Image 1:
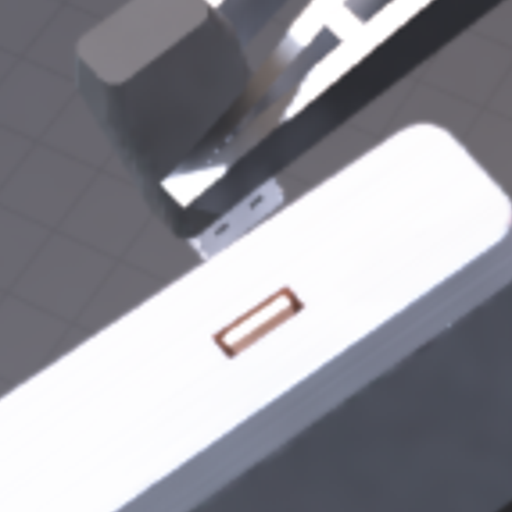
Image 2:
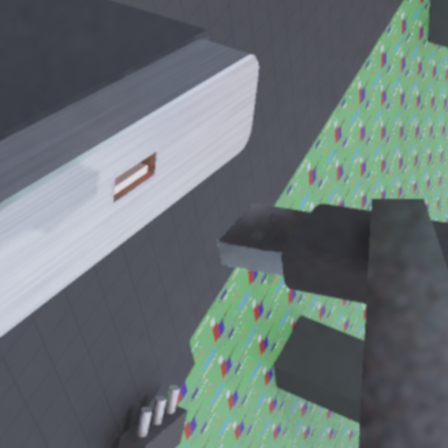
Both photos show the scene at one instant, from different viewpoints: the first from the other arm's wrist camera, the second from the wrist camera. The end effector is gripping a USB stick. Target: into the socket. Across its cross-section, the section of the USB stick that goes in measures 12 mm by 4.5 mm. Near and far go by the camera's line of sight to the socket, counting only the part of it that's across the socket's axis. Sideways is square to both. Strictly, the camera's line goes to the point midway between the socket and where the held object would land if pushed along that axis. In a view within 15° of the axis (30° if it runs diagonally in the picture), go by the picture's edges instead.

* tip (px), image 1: [234, 218]
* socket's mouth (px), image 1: [258, 322]
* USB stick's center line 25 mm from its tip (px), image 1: [196, 138]
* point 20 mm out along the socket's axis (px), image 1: [214, 251]
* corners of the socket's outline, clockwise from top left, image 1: [209, 336], [287, 283], [307, 307], [229, 361]
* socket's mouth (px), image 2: [135, 176]
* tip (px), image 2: [236, 232]
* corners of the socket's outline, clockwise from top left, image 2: [114, 178], [156, 150], [154, 174], [112, 203]
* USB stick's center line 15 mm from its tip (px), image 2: [320, 247]
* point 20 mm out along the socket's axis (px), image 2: [234, 213]
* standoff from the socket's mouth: 23 mm
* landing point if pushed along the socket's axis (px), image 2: [120, 188]
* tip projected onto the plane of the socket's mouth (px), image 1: [283, 302]

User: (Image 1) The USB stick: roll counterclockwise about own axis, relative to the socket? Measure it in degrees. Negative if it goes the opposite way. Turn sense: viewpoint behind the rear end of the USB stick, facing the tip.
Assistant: 5

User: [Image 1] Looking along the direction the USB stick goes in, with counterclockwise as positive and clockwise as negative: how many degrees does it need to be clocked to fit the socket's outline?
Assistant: -5°

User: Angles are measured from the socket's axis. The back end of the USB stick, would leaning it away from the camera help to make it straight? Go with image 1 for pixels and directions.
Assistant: Yes

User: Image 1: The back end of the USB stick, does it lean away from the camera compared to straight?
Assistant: No

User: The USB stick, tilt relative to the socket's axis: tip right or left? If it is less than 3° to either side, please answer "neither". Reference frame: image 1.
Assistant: neither

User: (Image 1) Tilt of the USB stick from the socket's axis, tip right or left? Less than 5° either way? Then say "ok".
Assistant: ok

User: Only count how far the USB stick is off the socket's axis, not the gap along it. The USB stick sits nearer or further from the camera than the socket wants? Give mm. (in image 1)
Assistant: Further, 1 mm.

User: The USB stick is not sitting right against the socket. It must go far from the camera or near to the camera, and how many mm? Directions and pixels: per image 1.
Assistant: Near to the camera, by 1 mm.

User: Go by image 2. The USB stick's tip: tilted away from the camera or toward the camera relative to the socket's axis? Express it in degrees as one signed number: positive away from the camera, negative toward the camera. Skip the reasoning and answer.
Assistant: 7

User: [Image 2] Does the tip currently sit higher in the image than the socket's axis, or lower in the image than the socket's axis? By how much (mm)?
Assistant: 3 mm lower
